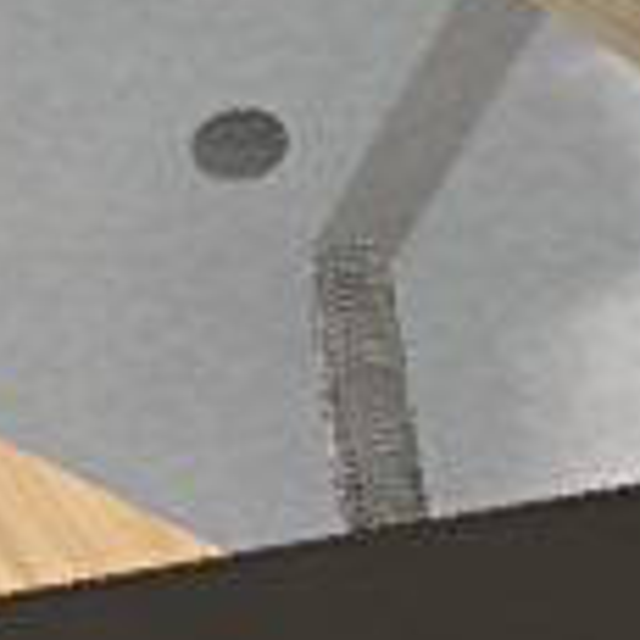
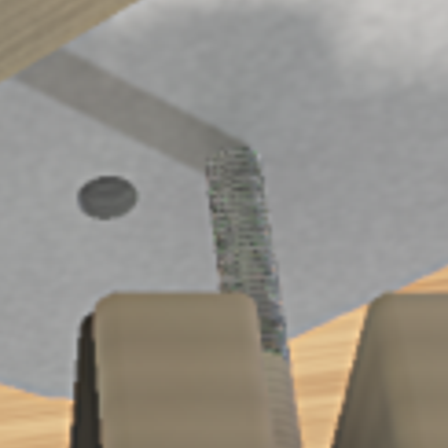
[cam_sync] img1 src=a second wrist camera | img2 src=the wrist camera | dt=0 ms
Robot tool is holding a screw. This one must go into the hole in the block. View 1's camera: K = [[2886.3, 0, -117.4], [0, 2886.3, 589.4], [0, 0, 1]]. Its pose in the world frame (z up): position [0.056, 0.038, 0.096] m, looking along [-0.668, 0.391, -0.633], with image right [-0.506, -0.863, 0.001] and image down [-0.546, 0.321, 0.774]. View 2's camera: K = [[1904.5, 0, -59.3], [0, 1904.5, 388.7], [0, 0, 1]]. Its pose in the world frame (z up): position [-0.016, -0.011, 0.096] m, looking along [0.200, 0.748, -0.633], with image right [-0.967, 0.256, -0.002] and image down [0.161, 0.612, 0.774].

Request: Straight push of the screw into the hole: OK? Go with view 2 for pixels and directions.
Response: Not yet. Move the screw 6.7 mm left and 1.5 mm to the far side. Then push it straight in.
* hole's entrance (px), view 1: (239, 145)
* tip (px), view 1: (346, 267)
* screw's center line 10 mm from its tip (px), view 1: (379, 484)
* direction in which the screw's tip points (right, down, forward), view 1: [0.00, -0.77, 0.64]
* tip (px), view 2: (233, 165)
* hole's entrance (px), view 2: (107, 198)
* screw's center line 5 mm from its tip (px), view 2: (242, 234)
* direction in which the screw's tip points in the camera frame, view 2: [0.01, -0.77, 0.64]
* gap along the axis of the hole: 0.2 mm
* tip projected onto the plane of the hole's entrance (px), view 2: (233, 163)
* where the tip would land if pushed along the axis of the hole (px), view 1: (345, 264)
